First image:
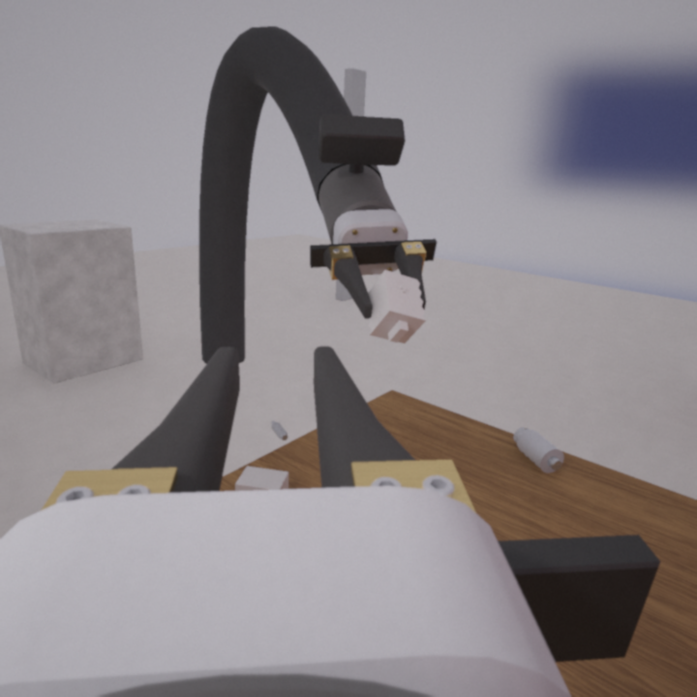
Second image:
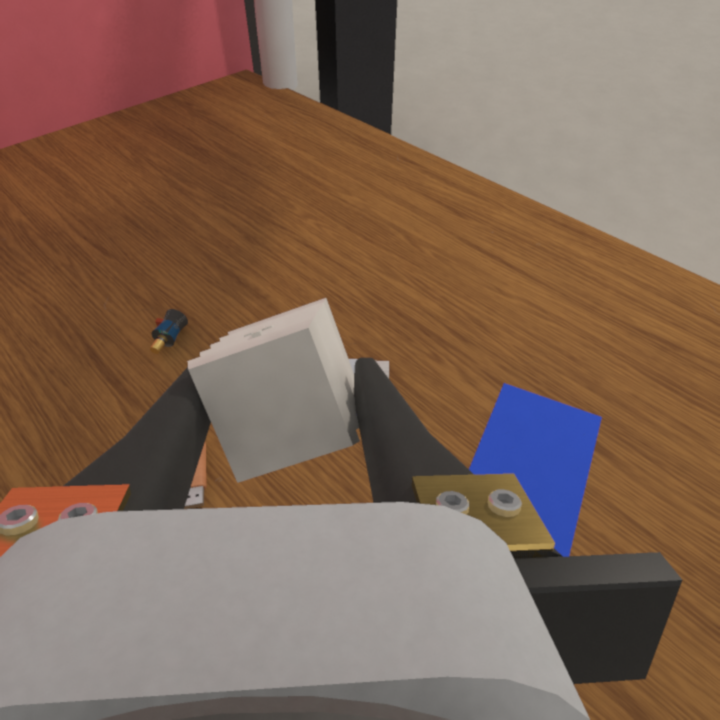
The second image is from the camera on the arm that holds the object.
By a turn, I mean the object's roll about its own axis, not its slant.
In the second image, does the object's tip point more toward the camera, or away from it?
away
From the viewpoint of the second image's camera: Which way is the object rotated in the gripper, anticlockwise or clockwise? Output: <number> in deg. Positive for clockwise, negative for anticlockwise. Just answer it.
-20
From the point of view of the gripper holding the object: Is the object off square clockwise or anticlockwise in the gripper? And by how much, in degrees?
anticlockwise, 20°
